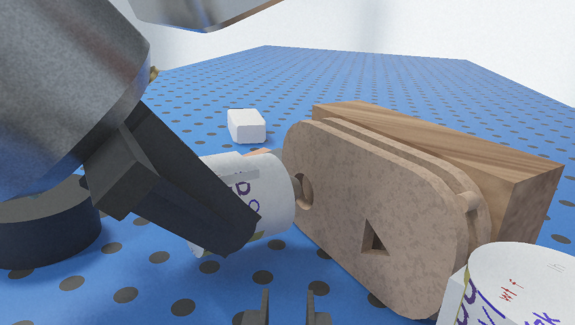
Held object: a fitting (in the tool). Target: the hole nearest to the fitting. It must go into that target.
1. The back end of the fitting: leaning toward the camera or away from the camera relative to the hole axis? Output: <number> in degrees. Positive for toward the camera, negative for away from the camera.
0
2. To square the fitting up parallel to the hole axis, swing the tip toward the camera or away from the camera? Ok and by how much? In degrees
0°
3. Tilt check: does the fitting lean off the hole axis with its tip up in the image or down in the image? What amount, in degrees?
0°
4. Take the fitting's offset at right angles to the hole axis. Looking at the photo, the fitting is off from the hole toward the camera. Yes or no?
Yes
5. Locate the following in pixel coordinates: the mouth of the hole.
(302, 191)
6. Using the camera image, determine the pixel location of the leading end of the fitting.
(296, 187)
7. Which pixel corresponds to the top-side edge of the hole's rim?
(298, 173)
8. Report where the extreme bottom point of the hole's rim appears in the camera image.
(307, 209)
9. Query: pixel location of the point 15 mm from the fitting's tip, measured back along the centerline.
(262, 195)
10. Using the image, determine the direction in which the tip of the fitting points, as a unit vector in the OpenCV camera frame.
[0.85, -0.16, 0.51]
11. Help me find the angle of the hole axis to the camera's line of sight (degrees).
58
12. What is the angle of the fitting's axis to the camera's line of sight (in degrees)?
59
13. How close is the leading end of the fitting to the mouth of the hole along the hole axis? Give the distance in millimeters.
6 mm
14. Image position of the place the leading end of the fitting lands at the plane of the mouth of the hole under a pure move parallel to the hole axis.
(307, 184)
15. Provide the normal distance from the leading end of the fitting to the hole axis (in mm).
6
